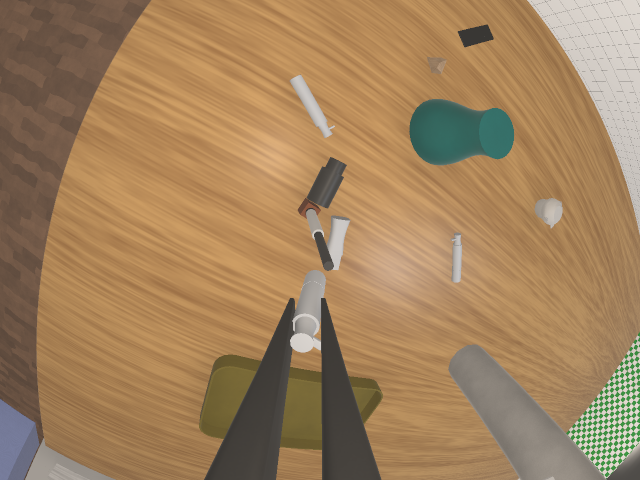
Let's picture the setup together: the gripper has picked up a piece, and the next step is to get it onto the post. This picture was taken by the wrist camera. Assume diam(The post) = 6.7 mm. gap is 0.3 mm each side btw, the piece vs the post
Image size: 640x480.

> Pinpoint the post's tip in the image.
(328, 266)
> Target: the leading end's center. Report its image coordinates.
(315, 279)
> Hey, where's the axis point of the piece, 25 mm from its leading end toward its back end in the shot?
(311, 298)
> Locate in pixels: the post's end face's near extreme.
(327, 261)
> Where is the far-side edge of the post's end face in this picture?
(329, 270)
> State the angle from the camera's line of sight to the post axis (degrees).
30
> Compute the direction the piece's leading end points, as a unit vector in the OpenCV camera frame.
[0.07, -0.26, 0.96]
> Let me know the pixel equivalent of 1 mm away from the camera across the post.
1.4
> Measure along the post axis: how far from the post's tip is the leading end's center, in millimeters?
10.7 mm
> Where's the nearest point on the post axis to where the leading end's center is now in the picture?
(331, 274)
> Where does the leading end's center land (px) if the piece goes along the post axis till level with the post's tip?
(313, 270)
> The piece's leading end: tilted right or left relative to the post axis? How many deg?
9 degrees right
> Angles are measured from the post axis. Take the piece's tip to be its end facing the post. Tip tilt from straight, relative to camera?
11° away from the camera.
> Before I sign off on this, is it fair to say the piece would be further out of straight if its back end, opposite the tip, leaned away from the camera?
No
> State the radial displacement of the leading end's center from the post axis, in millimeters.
10.1
